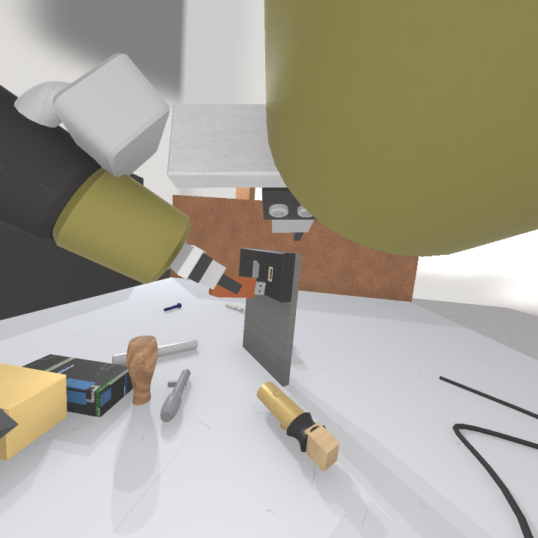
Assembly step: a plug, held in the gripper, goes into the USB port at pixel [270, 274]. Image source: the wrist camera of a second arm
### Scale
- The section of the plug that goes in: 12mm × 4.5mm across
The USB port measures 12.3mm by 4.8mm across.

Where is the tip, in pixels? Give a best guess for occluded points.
[263, 288]

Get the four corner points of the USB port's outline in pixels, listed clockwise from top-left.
[269, 267], [272, 268], [271, 280], [268, 279]

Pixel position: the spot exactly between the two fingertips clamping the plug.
[236, 288]

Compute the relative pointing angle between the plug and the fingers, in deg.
23.2 degrees

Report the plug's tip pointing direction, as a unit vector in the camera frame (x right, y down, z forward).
[0.81, 0.10, 0.58]

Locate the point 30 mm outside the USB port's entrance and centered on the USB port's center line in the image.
[243, 274]

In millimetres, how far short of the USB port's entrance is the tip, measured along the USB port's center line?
6.6 mm

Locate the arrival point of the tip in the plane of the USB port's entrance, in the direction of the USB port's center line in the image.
[269, 288]

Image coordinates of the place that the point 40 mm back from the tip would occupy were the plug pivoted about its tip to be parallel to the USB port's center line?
[225, 290]

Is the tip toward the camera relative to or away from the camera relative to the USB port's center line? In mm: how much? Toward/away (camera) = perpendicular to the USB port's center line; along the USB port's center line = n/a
away, 2.5 mm

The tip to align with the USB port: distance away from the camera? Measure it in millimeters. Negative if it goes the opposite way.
-2.5

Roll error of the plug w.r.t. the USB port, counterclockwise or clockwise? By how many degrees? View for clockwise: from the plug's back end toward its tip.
Unclear from this view: somewhere between 7.0 degrees clockwise and 29.0 degrees counterclockwise. I'd look again from closer, or from another side.

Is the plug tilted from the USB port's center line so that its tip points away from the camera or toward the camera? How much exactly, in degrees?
away, 2.8 degrees

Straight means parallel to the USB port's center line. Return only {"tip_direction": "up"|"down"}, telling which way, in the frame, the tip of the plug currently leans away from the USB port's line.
{"tip_direction": "down"}

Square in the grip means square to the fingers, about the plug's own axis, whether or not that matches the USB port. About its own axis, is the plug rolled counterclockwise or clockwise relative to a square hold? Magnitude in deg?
Can't tell exactly from this view: somewhere between 5.0 degrees clockwise and 30.0 degrees counterclockwise. I'd look again from closer, or from another side.
